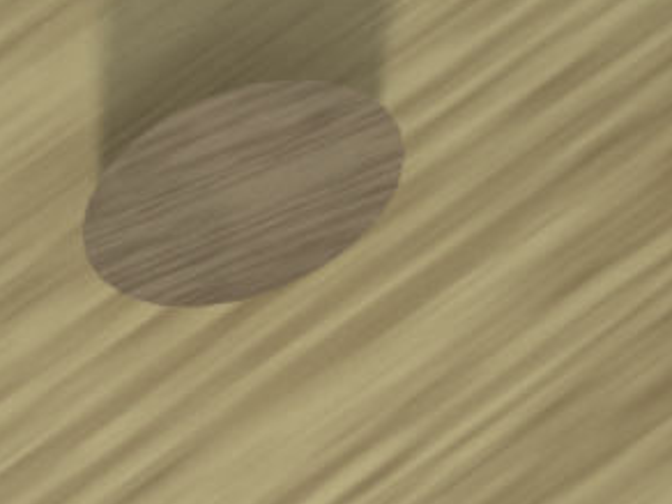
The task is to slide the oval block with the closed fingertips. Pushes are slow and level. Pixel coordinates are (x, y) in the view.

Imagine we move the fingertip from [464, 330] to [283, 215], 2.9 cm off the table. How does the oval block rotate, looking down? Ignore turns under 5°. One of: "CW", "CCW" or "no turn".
no turn
